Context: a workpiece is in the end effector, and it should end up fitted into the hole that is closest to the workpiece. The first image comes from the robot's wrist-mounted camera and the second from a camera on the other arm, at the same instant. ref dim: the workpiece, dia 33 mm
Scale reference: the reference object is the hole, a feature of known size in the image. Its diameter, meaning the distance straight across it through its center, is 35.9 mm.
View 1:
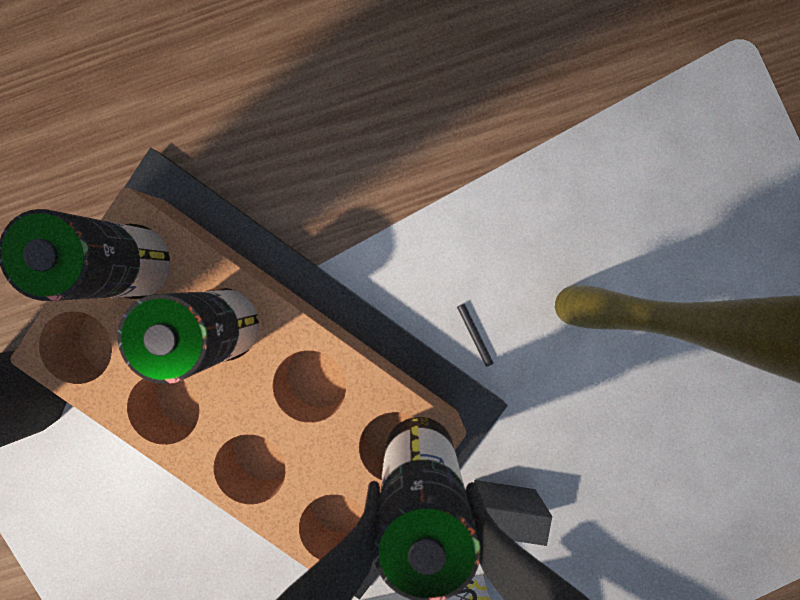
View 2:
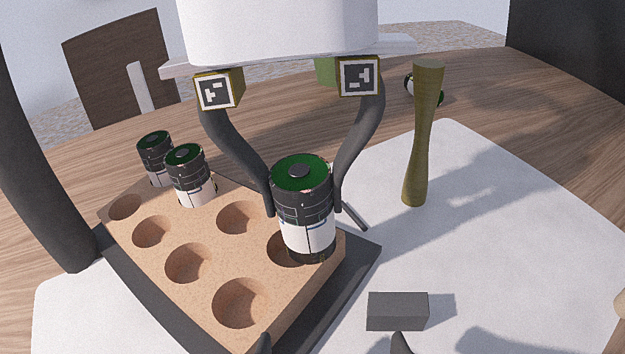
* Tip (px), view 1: (419, 449)
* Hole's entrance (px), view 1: (395, 447)
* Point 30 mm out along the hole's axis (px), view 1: (393, 485)
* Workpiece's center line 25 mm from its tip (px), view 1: (421, 481)
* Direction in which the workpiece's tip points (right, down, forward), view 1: [0.02, -0.09, 1.00]
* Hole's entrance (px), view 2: (293, 245)
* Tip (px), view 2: (311, 244)
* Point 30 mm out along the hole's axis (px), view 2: (286, 213)
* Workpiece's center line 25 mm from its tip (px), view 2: (306, 218)
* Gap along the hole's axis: 0.6 mm
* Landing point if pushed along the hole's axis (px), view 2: (311, 244)
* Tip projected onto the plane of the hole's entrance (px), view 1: (419, 448)
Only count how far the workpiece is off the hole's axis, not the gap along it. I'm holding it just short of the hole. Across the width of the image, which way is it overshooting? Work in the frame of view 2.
To the right.
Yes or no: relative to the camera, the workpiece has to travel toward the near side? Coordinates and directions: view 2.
No
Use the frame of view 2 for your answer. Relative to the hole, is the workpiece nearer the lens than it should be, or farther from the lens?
Nearer
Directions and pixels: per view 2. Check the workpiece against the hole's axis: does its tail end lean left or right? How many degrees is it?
0.8 degrees left
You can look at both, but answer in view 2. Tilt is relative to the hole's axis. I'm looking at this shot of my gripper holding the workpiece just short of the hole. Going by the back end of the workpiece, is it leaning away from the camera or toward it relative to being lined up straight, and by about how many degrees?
Toward the camera, 1.6°
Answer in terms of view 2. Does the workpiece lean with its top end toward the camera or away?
toward
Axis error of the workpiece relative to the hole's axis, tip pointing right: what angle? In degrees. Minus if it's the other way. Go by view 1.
0.6
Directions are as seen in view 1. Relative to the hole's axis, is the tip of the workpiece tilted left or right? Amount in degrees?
0.6 degrees right
